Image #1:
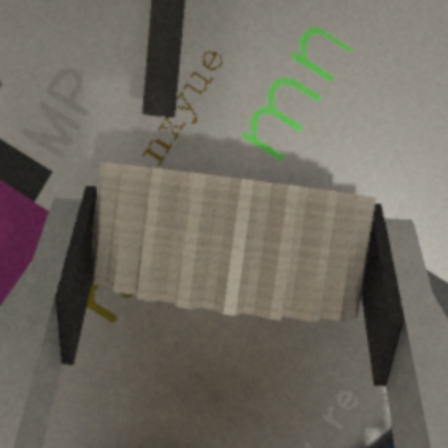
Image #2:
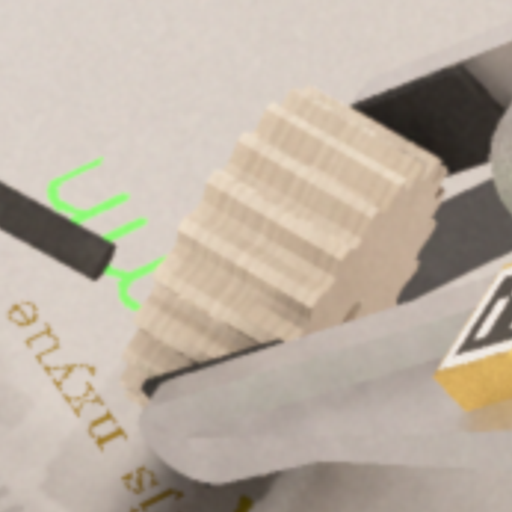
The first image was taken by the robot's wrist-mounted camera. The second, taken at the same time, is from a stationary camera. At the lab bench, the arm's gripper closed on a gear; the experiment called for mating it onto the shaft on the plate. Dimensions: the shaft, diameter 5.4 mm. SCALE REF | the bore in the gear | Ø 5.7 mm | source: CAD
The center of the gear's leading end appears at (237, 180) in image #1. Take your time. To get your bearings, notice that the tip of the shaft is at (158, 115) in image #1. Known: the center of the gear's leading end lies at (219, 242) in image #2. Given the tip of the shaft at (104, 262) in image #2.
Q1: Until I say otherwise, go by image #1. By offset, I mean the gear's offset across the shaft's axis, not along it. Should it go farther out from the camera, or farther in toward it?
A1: Farther in toward the camera, 5 mm.
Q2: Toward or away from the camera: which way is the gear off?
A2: Away from the camera
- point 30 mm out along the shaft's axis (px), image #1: (142, 300)
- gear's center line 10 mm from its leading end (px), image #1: (229, 239)
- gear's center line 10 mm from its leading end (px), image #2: (286, 282)
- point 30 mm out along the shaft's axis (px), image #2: (313, 377)
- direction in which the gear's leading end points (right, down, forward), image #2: [-0.81, -0.50, 0.29]
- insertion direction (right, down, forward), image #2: [-0.84, -0.48, 0.27]
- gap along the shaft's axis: 9 mm
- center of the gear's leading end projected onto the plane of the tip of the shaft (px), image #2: (157, 209)
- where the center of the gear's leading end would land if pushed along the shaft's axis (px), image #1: (242, 124)
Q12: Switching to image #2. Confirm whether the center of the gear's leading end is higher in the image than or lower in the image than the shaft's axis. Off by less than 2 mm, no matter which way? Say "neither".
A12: higher
